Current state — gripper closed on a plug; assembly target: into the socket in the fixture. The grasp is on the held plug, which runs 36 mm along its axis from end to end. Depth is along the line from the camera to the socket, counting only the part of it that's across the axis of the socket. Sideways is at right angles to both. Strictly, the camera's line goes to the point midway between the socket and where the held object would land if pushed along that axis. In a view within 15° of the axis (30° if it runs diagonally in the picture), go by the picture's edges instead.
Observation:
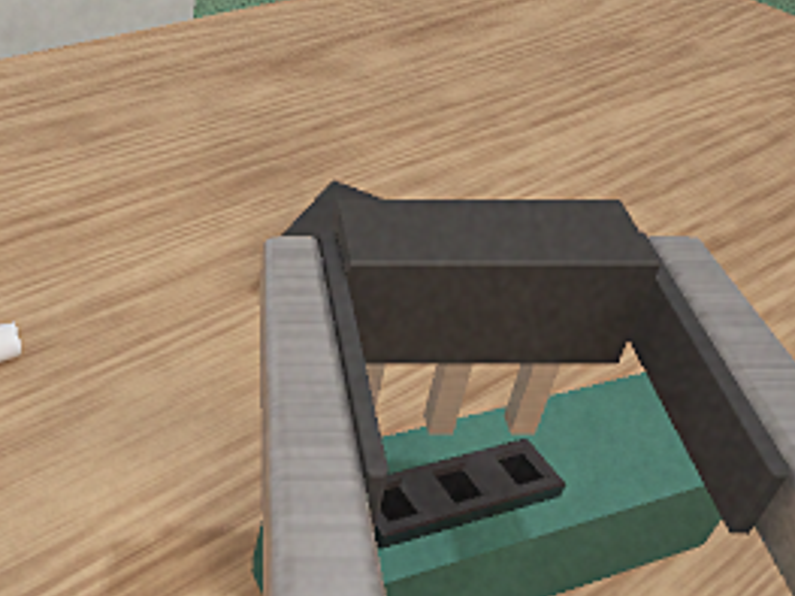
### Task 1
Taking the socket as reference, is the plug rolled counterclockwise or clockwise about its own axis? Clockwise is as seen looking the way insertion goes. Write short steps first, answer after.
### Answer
Across its leading end, its midline runs from [344, 424] to [531, 424]
Matched to the socket, that would run from [356, 450] to [515, 399]
So it's rolled about 21° clockwise
=> clockwise
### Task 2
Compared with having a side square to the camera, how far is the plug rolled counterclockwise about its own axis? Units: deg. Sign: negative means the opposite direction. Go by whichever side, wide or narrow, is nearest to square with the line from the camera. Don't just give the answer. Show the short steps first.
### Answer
Across its leading end, its midline runs from [344, 424] to [531, 424]
Square to the camera, that would run from [347, 396] to [534, 453]
So it's rolled about 23° counterclockwise
=> 23
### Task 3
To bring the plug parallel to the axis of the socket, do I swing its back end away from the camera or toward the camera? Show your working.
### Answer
If it were straight, the plug would be seen about 48° from end-on
It's seen about 43° from end-on
Its back end leans 48 - 43 = 5° toward the camera, so its leading end points away from the camera
=> away
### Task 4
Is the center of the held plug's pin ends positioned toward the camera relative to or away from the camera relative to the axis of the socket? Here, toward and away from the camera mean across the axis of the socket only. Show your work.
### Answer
Leading end at [438, 424], socket at [460, 482]
Gap along the axis ≈ 12.7 mm
Pushed straight in, it lands at [415, 480]
Its miss has a component of 16.1 px toward the camera
Scale that way ≈ 4.57 px/mm
Offset = 16.1 / 4.57 = 3.5 mm
=> toward
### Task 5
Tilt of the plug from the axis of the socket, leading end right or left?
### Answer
right
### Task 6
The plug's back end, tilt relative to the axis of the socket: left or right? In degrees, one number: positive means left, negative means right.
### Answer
4
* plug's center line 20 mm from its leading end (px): [465, 325]
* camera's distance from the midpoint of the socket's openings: 16.1 cm
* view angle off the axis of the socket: 45°
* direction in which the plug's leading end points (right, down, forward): [0.00, 0.76, 0.64]
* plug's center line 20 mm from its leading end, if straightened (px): [478, 322]
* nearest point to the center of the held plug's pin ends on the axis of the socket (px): [484, 427]
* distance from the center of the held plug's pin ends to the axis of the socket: 7.1 mm
